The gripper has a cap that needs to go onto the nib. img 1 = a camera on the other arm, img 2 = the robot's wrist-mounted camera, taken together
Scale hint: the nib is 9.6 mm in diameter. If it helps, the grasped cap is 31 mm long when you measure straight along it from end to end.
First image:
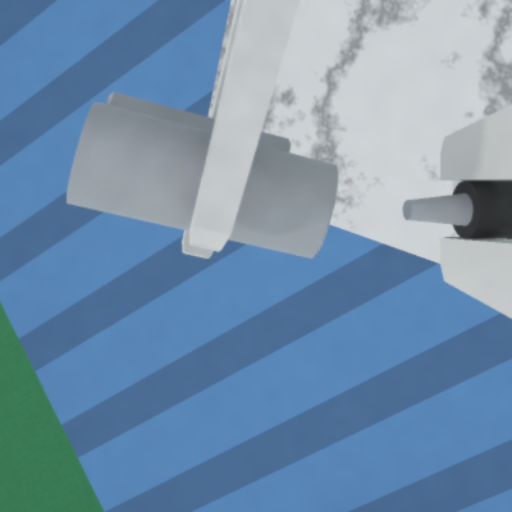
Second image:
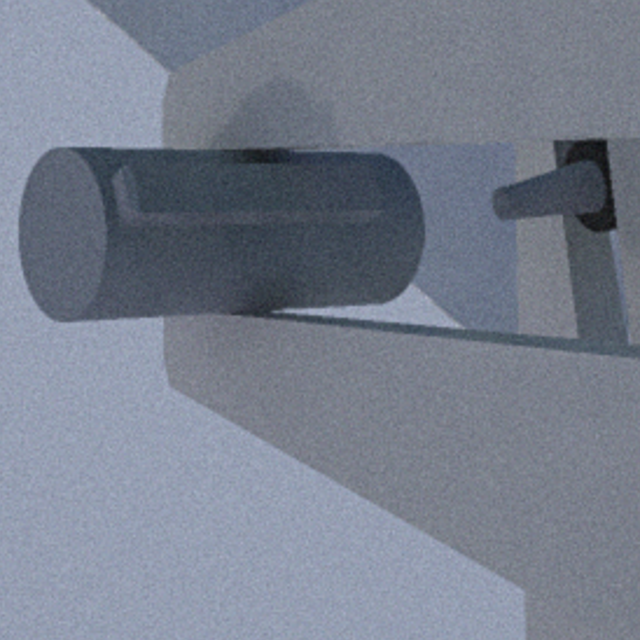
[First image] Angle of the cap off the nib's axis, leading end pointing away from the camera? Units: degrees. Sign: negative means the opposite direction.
-12
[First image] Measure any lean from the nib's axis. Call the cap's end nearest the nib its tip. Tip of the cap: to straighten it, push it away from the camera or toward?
Away
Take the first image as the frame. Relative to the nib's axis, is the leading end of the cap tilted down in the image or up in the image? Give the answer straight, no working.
Down
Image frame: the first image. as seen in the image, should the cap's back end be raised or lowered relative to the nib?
it should be lowered.
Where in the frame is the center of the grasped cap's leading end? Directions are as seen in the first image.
x=324, y=211
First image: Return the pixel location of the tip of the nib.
x=407, y=210
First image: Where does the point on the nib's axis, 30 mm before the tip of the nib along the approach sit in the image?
x=192, y=212
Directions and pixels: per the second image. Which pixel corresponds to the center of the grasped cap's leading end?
x=375, y=228
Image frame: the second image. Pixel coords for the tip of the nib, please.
x=500, y=204
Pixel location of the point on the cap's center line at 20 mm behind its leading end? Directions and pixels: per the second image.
x=183, y=232
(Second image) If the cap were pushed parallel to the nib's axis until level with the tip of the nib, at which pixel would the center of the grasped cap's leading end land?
x=499, y=203
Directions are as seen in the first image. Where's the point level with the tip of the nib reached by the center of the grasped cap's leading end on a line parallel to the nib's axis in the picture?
x=406, y=210
